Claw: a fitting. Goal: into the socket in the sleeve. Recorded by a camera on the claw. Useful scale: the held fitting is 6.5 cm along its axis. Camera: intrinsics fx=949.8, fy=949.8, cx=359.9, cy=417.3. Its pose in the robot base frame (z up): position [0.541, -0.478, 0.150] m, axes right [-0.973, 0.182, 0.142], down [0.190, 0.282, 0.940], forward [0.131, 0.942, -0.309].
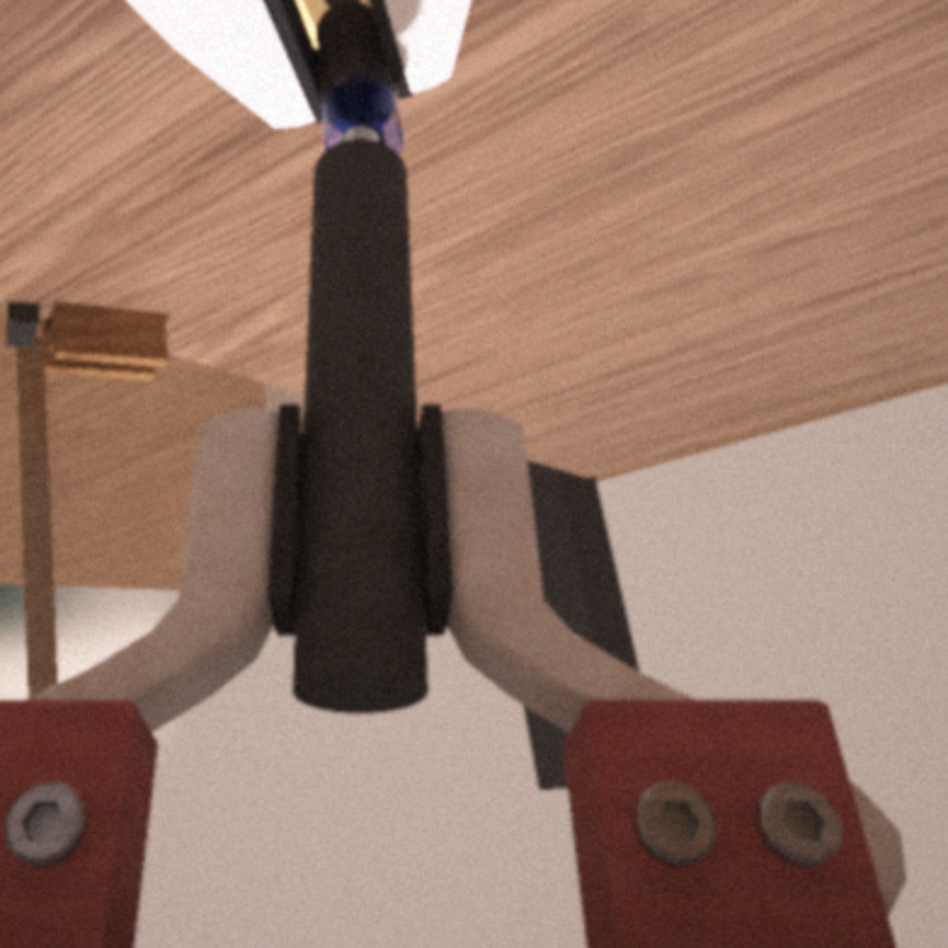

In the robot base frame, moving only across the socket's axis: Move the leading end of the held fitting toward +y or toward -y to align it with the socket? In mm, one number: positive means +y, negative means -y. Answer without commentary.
2.8
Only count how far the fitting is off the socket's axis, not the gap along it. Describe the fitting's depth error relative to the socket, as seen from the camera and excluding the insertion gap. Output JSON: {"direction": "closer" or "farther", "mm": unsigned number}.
{"direction": "closer", "mm": 3.0}
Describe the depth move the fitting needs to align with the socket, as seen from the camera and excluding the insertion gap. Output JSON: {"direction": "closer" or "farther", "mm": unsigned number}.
{"direction": "farther", "mm": 3.0}
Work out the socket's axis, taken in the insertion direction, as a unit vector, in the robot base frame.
[0.00, 0.31, -0.95]
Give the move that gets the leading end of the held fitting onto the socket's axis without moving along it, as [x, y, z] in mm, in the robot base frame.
[-0.1, 2.8, 0.9]
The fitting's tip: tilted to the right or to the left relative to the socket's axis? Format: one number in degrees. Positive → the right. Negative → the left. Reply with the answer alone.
5
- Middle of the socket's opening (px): (364, 143)
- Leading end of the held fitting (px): (360, 141)
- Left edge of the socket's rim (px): (342, 146)
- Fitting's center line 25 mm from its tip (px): (360, 305)
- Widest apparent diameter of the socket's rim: 43 px
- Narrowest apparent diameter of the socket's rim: 35 px
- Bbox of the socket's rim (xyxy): [342, 125, 385, 160]
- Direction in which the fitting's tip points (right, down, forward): [0.00, -0.82, 0.57]
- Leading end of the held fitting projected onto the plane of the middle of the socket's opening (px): (358, 123)
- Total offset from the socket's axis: 3.0 mm
